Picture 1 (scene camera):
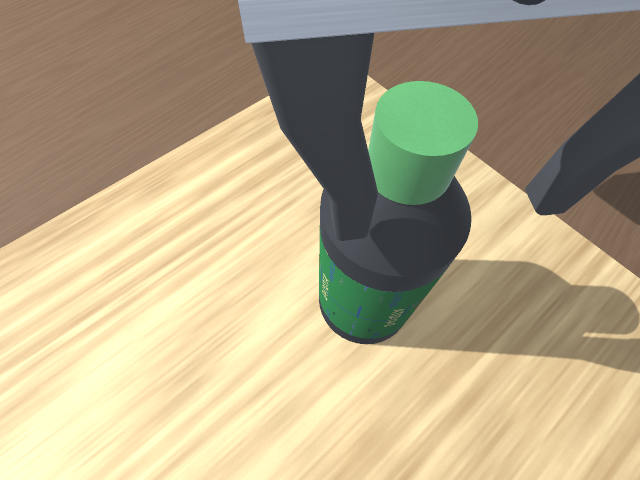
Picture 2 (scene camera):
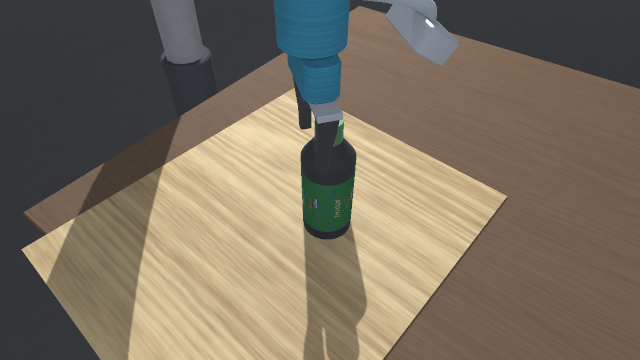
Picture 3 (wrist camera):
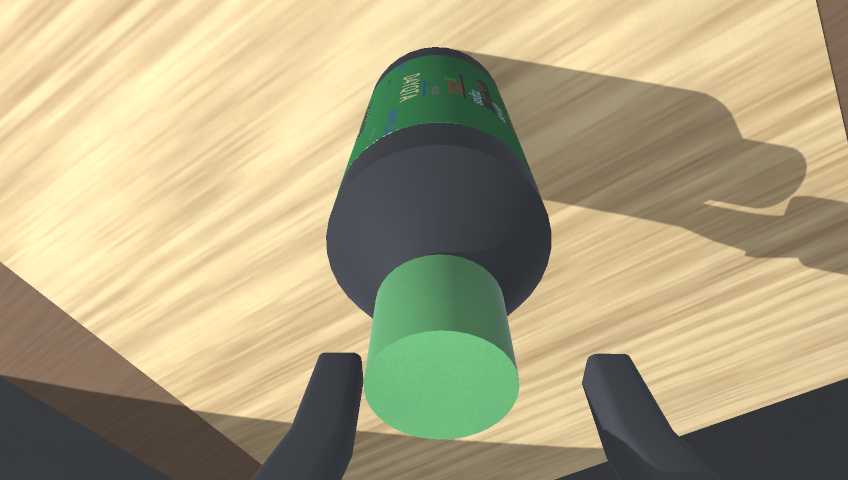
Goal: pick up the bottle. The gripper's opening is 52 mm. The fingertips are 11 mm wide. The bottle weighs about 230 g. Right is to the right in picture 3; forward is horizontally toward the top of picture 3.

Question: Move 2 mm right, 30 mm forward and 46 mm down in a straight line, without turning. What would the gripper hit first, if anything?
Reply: The bottle
